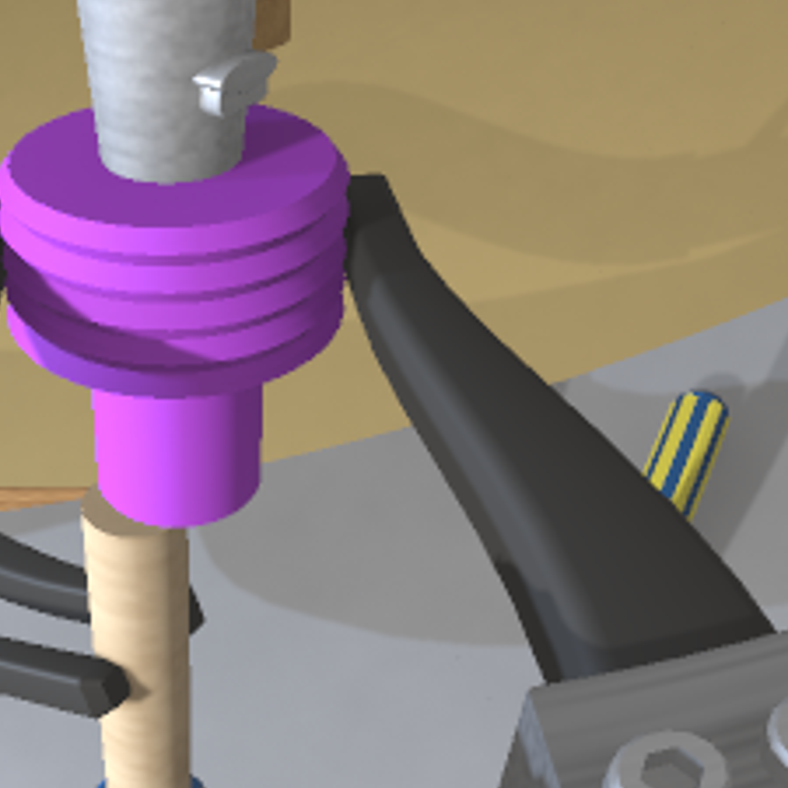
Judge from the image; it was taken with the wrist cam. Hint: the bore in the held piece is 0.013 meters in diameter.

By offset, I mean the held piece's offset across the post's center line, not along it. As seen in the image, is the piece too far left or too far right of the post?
Too far right
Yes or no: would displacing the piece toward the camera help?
No
